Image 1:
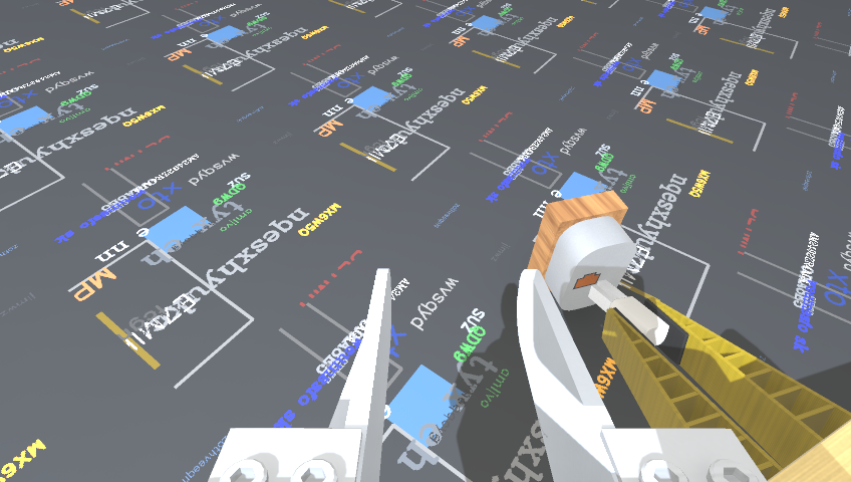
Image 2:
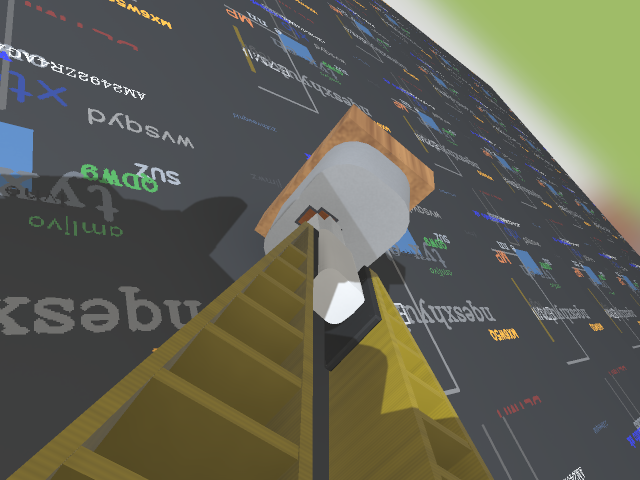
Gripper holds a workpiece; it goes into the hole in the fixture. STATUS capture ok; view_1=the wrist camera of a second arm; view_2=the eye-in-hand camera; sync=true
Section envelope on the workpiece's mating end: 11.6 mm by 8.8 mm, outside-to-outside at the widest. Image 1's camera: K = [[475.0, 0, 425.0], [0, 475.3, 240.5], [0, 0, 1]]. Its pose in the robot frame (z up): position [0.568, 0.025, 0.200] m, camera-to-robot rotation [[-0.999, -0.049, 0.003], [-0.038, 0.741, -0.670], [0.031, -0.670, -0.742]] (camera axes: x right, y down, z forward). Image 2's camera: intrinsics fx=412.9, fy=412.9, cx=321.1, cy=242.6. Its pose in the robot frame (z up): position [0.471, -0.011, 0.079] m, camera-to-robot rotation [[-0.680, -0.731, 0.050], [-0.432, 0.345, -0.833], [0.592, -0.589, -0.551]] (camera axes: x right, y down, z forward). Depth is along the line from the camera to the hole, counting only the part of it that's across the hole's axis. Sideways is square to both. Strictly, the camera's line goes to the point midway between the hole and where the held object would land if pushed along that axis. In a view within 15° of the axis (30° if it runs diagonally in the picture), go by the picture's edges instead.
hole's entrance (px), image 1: (586, 281)
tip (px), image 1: (598, 289)
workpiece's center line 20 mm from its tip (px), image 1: (627, 313)
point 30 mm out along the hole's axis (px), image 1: (618, 329)
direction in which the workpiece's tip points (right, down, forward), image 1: [-0.38, -0.48, 0.79]
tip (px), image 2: (321, 231)
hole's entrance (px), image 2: (318, 225)
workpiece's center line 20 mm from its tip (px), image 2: (326, 261)
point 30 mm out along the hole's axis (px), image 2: (297, 283)
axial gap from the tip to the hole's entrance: 9 mm
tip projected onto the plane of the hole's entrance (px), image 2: (326, 217)
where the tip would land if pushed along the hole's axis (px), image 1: (589, 275)

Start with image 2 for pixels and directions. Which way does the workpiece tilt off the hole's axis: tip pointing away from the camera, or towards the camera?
away

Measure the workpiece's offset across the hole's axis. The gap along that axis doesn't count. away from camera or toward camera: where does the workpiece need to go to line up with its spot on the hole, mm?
away from camera, 4 mm

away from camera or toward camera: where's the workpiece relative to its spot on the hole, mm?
toward camera, 4 mm

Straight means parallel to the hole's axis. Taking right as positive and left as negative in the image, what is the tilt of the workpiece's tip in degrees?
-11°

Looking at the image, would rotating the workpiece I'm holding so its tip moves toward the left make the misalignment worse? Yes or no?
Yes

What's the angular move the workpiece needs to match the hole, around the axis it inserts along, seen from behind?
10 degrees counterclockwise

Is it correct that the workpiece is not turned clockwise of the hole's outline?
No
